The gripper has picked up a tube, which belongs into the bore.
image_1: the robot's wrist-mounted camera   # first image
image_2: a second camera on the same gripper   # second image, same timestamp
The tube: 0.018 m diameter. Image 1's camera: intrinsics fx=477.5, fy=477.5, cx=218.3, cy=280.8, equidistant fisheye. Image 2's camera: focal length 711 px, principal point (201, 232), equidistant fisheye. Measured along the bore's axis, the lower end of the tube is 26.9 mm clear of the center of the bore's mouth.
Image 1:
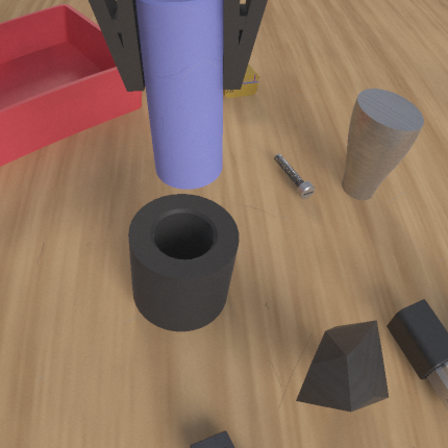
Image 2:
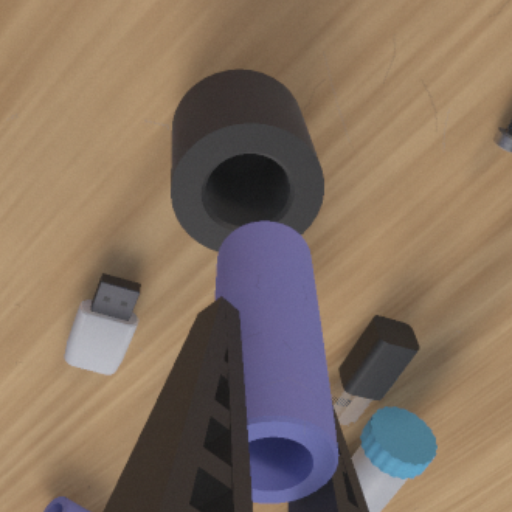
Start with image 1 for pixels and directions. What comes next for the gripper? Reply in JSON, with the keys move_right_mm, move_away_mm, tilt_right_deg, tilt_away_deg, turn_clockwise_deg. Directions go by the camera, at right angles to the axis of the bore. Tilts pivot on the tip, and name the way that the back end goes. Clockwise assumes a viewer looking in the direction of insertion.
{"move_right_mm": 0.1, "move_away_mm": -1.1, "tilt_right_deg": 6, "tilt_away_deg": 1, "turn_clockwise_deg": 0}
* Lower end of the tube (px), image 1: (188, 165)
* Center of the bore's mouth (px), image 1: (184, 233)
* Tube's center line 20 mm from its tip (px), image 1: (185, 105)
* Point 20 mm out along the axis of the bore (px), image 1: (187, 187)
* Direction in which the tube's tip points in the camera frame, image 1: [0.00, 0.56, 0.83]
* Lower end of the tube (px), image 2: (264, 262)
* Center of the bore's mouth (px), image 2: (248, 193)
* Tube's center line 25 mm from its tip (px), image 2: (267, 345)
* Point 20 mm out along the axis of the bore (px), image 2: (256, 245)
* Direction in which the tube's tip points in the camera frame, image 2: [0.05, -0.50, 0.86]
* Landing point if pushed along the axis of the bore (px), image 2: (251, 190)
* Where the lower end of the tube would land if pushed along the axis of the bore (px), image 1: (184, 230)
